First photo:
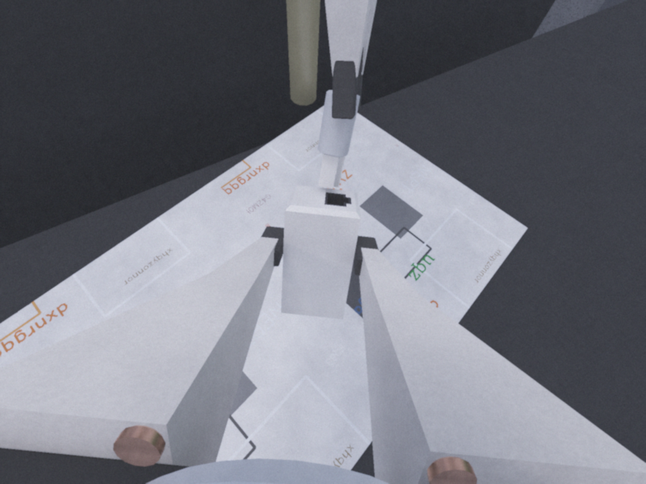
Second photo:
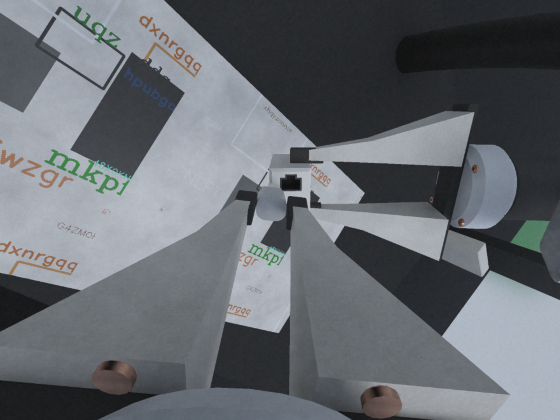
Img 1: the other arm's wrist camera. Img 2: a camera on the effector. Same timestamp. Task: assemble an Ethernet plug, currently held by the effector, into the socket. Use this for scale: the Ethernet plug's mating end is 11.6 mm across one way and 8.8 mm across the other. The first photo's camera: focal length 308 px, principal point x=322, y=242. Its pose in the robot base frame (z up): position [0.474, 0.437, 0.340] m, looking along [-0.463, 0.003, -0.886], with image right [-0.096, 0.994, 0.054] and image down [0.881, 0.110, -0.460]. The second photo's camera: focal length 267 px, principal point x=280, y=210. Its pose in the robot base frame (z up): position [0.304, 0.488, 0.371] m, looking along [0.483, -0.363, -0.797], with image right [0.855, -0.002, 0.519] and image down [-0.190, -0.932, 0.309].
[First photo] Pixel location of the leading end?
x=327, y=183
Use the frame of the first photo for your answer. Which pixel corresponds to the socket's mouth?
x=335, y=199
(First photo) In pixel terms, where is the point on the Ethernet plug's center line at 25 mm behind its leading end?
x=337, y=127
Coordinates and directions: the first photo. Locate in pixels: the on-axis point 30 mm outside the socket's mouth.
x=344, y=125
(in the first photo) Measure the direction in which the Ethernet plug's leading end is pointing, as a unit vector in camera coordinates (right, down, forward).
[-0.16, 0.82, 0.55]
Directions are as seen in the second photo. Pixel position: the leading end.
x=271, y=191
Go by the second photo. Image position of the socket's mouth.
x=290, y=184
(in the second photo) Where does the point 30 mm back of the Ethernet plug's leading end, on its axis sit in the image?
x=271, y=204
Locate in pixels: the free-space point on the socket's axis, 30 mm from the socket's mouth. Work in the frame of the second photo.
x=291, y=199
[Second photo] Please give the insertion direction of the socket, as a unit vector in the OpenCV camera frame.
[0.02, -0.36, 0.93]
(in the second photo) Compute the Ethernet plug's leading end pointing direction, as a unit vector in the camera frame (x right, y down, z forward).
[-0.04, -0.30, 0.95]
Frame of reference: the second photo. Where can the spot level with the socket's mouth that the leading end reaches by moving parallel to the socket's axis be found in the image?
x=271, y=190
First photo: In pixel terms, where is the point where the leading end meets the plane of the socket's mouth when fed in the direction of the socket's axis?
x=326, y=187
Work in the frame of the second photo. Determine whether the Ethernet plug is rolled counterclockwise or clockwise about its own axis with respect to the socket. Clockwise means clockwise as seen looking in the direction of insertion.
clockwise
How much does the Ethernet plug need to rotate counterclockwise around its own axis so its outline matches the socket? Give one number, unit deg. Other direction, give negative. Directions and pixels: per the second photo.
7
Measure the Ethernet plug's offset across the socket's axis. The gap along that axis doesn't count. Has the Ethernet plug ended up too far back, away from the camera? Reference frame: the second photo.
Yes
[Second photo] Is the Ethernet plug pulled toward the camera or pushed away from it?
pushed
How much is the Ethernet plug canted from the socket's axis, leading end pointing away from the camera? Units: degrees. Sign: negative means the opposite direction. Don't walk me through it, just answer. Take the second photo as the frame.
4
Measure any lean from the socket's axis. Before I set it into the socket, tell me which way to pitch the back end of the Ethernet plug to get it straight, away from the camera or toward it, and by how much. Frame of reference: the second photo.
Away from the camera by 4°
